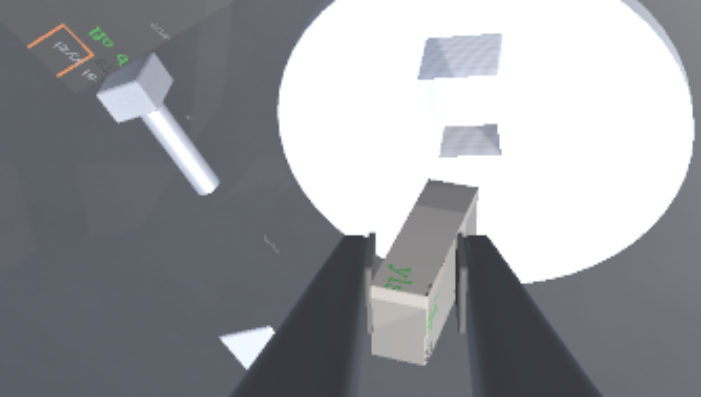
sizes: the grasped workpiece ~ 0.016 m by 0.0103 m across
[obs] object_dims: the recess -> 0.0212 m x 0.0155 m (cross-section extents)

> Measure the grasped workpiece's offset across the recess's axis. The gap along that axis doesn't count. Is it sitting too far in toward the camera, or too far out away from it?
Too far in toward the camera
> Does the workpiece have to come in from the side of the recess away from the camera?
No
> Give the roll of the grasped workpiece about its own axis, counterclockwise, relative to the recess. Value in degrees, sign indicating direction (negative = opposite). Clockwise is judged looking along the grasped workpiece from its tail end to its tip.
-8
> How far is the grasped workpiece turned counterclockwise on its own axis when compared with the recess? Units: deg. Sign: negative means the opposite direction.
-8
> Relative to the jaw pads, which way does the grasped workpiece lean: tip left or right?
Right
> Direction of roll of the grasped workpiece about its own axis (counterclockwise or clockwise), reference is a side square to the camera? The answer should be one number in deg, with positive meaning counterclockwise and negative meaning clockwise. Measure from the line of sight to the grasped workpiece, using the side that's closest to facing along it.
20
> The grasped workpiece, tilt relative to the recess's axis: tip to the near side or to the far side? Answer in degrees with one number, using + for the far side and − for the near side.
8
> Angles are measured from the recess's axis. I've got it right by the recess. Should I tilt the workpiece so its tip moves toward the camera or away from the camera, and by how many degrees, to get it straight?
Tip toward the camera, 8°
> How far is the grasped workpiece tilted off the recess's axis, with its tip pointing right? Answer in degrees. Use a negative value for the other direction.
10
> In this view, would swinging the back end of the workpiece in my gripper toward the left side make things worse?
Yes
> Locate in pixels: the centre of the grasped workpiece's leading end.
[452, 215]
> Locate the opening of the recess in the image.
[464, 121]
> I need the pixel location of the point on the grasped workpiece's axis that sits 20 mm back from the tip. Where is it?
[424, 273]
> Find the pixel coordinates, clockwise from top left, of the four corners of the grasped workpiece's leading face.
[428, 178], [478, 186], [475, 252], [427, 243]
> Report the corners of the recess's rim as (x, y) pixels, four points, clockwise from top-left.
[424, 86], [491, 82], [501, 154], [438, 157]
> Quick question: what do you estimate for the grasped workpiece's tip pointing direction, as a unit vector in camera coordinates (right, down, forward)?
[0.29, -0.56, 0.77]
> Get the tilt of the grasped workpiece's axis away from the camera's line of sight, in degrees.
37
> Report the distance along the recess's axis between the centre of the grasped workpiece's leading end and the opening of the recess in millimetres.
39 mm
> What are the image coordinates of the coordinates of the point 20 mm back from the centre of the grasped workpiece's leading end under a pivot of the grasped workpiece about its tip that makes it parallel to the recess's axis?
[441, 288]
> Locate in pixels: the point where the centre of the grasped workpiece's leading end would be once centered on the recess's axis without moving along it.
[446, 237]
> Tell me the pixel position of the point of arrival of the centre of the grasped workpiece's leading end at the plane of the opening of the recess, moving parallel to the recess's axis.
[470, 100]
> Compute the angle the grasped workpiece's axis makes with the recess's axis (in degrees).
13
